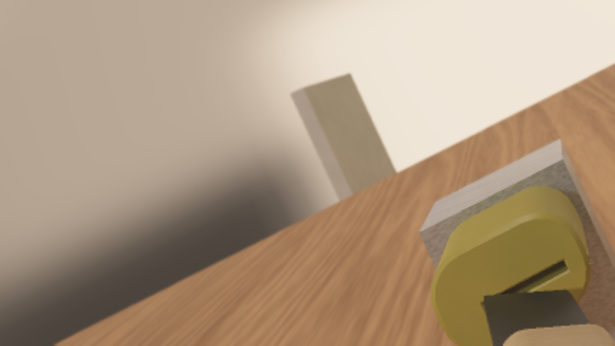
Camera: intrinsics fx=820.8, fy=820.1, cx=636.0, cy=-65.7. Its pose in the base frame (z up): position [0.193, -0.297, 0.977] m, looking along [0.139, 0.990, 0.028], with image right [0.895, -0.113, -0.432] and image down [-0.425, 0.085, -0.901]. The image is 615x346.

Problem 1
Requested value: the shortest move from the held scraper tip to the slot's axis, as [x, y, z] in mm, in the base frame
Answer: [0.0, 0.0, 0.1]
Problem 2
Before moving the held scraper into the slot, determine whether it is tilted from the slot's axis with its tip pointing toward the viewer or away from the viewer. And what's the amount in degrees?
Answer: 4.4° away
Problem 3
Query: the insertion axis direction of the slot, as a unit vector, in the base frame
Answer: [0.00, 1.00, 0.00]
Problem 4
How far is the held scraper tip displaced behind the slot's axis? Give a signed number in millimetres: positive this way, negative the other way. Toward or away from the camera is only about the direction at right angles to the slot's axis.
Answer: 0.1
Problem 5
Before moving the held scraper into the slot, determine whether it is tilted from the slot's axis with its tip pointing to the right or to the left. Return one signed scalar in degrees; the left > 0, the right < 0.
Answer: 7.5
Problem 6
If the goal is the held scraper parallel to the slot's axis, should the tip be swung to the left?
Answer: No
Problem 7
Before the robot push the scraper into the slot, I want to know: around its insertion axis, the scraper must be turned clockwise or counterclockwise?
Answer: Counterclockwise
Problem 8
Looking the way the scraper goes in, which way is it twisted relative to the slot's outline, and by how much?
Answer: Clockwise, 26.1°
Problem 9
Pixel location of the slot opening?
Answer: (525, 286)
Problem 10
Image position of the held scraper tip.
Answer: (525, 293)
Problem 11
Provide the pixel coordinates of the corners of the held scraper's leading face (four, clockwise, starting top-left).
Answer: (483, 295), (566, 289), (566, 292), (483, 298)
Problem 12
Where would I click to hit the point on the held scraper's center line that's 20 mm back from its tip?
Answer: (535, 317)
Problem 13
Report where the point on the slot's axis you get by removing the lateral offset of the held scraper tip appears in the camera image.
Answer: (525, 293)
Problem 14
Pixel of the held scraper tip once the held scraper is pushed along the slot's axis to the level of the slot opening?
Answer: (526, 287)
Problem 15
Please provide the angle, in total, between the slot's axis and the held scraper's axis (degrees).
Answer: 8.7
